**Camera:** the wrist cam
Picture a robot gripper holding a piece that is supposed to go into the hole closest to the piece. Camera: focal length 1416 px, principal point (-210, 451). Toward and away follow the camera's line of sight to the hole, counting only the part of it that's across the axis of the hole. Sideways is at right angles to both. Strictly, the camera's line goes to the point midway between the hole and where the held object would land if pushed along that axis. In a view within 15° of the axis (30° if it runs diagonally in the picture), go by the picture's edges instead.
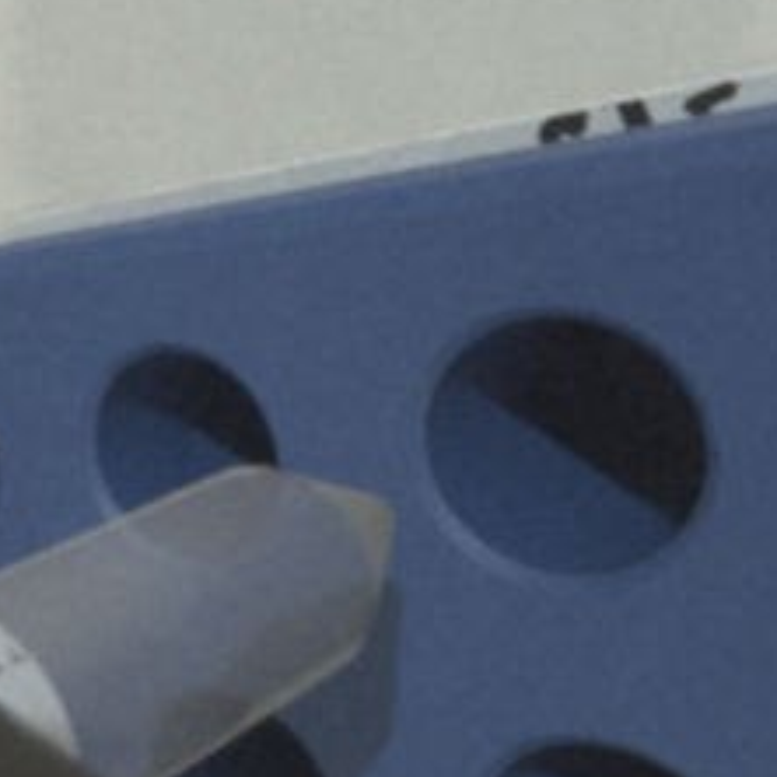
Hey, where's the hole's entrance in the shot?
(550, 451)
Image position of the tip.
(370, 519)
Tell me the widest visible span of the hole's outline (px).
289 px
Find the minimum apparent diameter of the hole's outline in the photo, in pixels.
253 px
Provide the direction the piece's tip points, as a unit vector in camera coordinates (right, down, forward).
[0.76, -0.25, 0.61]
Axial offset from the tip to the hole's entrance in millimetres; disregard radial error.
11.6 mm
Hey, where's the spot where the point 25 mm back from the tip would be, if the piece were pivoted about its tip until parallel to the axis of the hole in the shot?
(52, 689)
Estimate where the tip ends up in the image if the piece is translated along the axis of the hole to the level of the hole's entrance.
(476, 462)
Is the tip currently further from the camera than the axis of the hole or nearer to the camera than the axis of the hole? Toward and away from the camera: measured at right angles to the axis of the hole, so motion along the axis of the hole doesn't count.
Further
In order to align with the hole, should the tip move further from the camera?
No
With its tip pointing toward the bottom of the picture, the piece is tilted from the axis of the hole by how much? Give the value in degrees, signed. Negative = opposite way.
0
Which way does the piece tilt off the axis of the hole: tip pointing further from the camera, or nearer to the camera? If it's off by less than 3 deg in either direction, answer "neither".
neither
